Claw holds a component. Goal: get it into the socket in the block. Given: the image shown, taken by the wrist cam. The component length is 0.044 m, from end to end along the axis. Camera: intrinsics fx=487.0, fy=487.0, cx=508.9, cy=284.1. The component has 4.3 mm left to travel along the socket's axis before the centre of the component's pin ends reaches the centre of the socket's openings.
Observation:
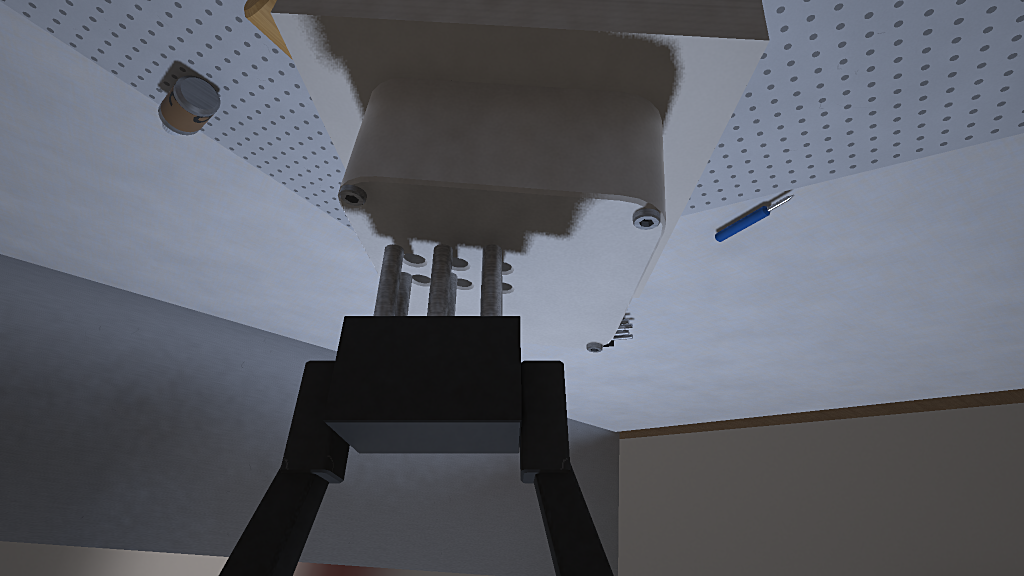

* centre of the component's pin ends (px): [446, 263]
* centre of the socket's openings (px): [459, 274]
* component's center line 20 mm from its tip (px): [440, 334]
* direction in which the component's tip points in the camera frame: [0.00, -0.85, 0.53]
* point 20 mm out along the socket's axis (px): [447, 340]
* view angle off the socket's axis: 63°
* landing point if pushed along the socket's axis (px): [448, 249]

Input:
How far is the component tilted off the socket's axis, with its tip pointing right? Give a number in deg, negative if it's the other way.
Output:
-5

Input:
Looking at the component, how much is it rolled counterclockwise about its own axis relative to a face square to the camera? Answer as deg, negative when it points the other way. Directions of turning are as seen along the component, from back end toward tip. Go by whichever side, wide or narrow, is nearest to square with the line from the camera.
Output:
9

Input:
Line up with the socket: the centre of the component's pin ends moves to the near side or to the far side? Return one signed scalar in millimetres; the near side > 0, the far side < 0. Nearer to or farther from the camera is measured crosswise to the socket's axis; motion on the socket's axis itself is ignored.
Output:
-13.0

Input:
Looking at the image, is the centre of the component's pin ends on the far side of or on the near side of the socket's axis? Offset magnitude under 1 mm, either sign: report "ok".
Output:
near side

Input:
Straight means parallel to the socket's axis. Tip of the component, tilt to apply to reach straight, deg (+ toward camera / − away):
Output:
6°

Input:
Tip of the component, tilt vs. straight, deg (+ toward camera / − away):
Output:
-6°
